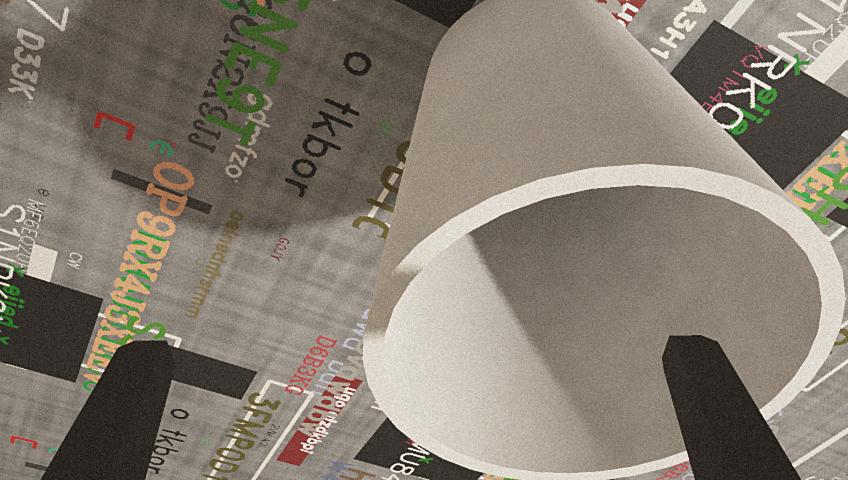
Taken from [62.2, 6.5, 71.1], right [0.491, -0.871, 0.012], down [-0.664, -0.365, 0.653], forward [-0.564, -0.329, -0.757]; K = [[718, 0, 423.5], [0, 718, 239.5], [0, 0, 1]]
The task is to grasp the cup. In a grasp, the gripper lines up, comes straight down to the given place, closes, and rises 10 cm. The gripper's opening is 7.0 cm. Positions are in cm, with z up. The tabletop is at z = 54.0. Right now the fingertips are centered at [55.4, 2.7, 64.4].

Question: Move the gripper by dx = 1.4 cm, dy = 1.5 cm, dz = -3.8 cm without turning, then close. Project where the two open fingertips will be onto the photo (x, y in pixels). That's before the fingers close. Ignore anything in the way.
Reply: [165, 94] and [593, 91]

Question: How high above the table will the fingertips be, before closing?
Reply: 6.6 cm

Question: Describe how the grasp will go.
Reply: A finger hits the cup on the way in.
